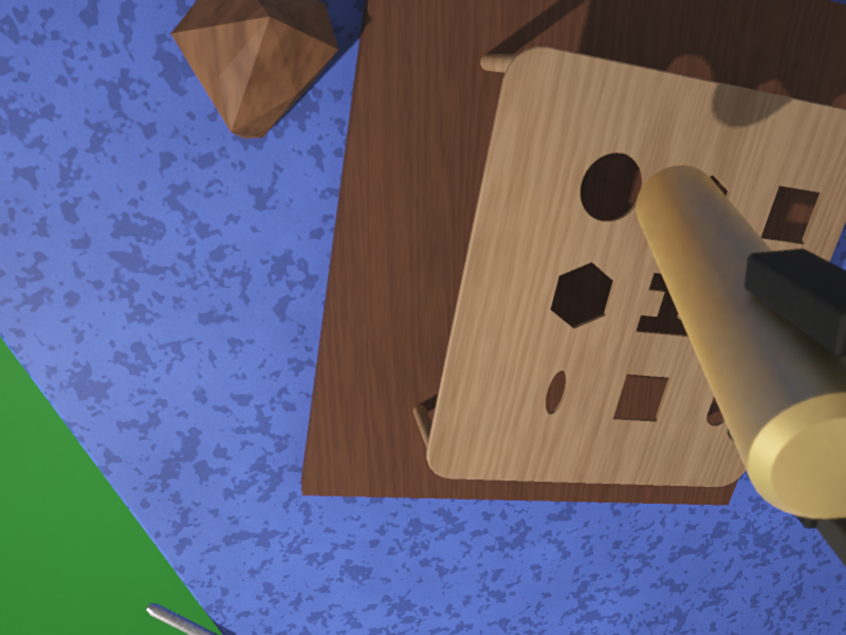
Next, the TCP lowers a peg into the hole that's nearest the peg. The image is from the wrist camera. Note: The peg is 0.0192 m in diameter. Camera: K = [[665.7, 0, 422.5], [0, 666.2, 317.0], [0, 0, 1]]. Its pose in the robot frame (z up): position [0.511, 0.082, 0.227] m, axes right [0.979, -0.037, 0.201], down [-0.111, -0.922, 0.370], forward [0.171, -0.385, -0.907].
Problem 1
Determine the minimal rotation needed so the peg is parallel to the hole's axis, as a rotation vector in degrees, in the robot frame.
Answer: [-5, 20, 0]
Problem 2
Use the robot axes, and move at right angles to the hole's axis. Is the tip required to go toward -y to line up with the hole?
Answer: yes
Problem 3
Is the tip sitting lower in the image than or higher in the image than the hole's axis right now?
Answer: higher
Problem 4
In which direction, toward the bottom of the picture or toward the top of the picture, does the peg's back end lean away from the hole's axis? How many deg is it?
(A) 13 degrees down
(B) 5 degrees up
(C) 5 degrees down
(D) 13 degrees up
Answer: A
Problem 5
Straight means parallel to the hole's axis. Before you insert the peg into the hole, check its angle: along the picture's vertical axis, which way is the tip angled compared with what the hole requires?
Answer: Up
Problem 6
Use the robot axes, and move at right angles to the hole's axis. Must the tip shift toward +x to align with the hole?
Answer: no
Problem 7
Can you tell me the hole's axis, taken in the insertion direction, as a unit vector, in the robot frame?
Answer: [0.00, 0.00, -1.00]
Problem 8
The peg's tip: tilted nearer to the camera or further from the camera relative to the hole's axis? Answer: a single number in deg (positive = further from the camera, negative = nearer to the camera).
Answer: 16
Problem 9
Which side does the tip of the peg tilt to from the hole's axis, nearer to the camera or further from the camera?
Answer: further
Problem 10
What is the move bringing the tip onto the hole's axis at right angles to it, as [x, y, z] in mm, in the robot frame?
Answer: [-1.4, -2.5, 0.0]
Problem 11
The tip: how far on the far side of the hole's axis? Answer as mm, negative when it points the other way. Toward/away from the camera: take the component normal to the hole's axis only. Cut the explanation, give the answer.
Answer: 0.3
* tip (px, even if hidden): (674, 201)
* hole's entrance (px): (612, 187)
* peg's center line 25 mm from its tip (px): (697, 237)
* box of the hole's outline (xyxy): [580, 152, 644, 221]
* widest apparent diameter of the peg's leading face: 66 px
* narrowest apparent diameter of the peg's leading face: 56 px
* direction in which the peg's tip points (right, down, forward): [0.14, -0.47, 0.87]
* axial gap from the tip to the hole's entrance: 30.6 mm
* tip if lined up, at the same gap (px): (668, 211)
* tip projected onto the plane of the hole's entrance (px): (617, 178)
